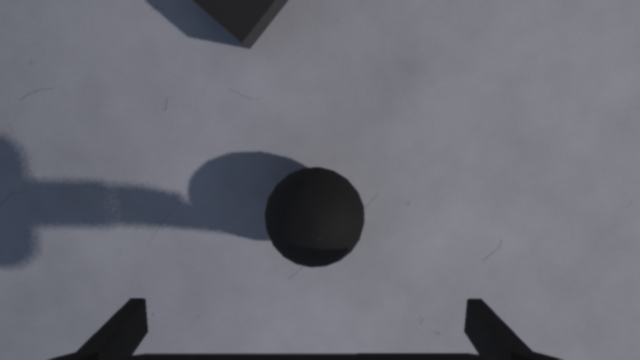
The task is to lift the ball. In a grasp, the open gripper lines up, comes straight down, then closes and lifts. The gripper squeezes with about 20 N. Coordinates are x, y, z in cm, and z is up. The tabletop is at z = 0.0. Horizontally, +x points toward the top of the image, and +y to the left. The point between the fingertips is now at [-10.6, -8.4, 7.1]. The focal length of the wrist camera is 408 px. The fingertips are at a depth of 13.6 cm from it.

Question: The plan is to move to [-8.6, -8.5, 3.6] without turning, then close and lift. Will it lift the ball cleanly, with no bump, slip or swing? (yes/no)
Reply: no

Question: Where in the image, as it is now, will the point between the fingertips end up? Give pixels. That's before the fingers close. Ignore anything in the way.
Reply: [309, 225]

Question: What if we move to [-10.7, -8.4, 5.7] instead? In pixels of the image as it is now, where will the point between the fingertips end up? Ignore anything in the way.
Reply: [308, 298]

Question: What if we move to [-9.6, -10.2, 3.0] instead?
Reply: [350, 244]

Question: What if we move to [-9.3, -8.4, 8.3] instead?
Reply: [307, 297]

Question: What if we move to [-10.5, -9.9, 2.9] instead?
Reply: [343, 262]

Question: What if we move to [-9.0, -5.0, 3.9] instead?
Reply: [223, 237]
